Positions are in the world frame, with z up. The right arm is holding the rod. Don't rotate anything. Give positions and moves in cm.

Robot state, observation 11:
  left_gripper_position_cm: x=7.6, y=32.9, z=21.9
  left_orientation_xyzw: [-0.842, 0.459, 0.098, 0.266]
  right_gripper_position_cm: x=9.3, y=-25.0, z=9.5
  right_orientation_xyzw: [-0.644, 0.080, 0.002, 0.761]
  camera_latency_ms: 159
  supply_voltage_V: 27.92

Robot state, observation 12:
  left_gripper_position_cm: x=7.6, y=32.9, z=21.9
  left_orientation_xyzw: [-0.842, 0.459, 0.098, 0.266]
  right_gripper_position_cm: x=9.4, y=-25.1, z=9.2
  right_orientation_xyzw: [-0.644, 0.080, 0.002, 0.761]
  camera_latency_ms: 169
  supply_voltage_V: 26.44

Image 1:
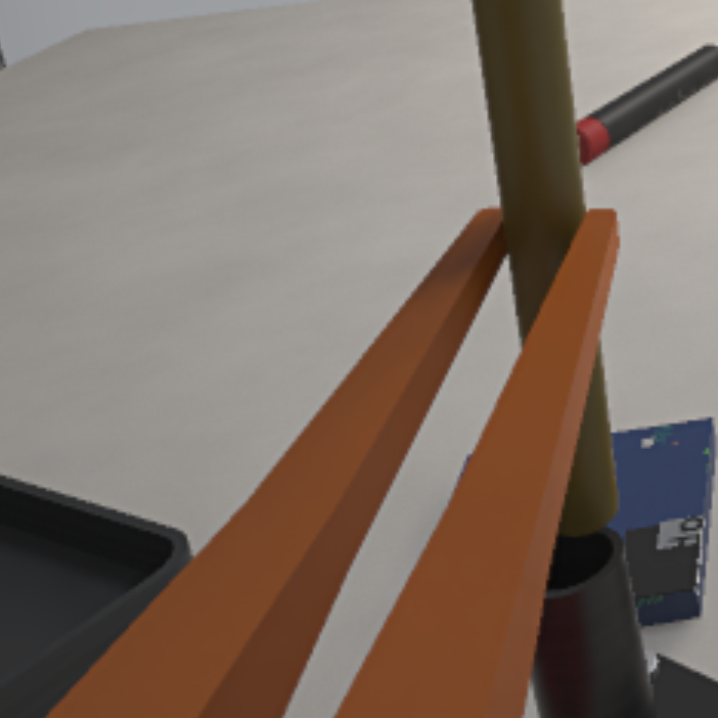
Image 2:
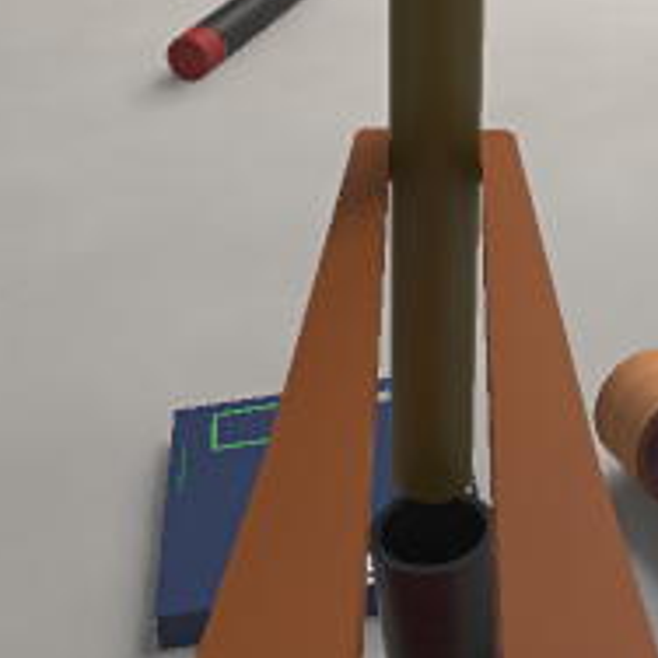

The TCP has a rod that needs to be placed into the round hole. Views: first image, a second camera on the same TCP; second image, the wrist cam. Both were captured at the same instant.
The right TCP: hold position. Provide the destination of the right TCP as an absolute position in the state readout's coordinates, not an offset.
x=9.4, y=-25.1, z=9.2

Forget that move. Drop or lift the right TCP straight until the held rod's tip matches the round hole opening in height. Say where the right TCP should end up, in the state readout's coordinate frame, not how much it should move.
x=9.4, y=-25.1, z=9.1

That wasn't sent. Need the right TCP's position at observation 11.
x=9.3, y=-25.0, z=9.5
